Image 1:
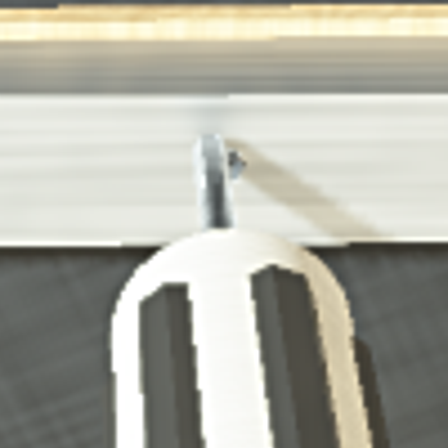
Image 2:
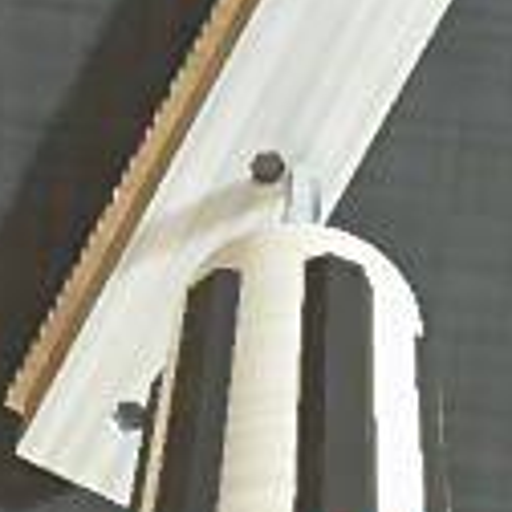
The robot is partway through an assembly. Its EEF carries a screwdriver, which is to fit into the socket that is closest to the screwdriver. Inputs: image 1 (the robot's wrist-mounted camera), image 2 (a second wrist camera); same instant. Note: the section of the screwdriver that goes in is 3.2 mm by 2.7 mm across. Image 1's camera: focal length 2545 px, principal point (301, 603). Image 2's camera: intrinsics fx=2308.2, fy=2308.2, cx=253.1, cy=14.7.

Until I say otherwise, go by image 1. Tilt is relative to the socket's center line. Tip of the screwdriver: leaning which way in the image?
Left
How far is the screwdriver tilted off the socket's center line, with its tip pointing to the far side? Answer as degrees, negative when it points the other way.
0
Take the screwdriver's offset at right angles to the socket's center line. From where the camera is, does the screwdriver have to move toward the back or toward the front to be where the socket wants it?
back
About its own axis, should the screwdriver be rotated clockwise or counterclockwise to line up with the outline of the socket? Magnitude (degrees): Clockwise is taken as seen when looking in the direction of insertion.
Hard to tell from this view: probably between 20° clockwise and 9° counterclockwise. A closer look or another angle would help.
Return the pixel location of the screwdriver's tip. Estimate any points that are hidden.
(209, 148)
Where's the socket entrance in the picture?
(225, 167)
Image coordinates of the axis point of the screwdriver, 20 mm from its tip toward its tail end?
(222, 255)
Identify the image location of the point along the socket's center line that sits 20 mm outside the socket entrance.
(222, 272)
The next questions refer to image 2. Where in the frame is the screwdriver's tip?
(303, 178)
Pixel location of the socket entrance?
(267, 169)
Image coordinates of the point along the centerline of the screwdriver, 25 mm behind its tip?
(298, 294)
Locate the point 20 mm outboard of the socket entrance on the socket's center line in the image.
(270, 244)
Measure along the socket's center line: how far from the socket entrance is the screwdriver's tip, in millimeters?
2 mm
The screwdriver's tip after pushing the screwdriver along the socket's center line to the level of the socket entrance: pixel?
(302, 170)
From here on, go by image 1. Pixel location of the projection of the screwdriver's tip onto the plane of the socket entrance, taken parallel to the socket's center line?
(210, 137)
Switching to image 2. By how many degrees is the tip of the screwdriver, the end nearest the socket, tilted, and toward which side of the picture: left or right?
3° to the right
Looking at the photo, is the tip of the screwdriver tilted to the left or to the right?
To the right.
